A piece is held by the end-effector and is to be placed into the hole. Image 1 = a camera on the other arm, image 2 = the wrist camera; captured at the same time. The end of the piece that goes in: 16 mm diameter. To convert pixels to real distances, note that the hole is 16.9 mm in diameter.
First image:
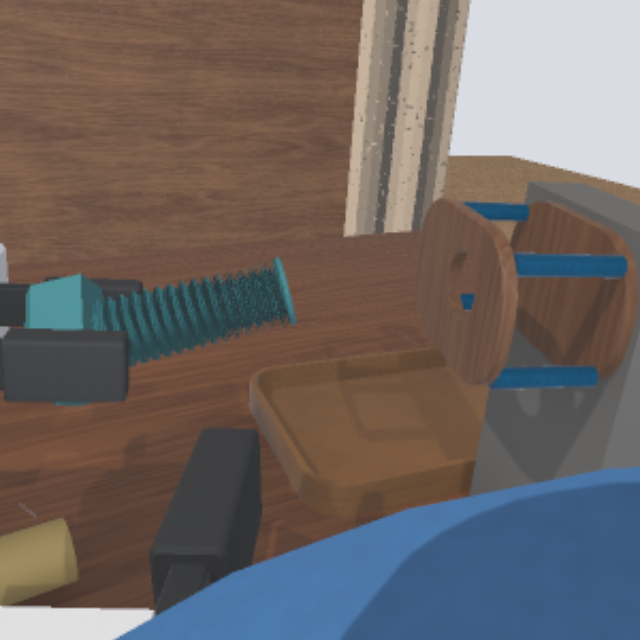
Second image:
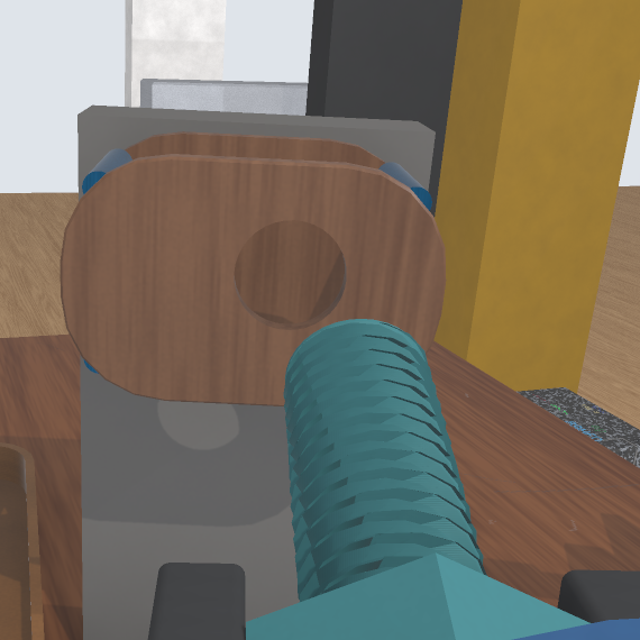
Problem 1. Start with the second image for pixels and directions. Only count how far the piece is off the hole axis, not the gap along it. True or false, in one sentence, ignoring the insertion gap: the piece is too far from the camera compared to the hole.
True, it is too far from the camera.

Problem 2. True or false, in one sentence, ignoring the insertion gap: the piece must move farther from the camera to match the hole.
False, it must not move farther from the camera.

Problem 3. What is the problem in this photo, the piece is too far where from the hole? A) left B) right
B

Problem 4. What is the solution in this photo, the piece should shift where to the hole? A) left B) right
A

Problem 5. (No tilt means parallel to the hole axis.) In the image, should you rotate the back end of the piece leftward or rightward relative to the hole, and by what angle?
Rightward, 3.8°

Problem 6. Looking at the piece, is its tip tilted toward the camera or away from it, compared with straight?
toward
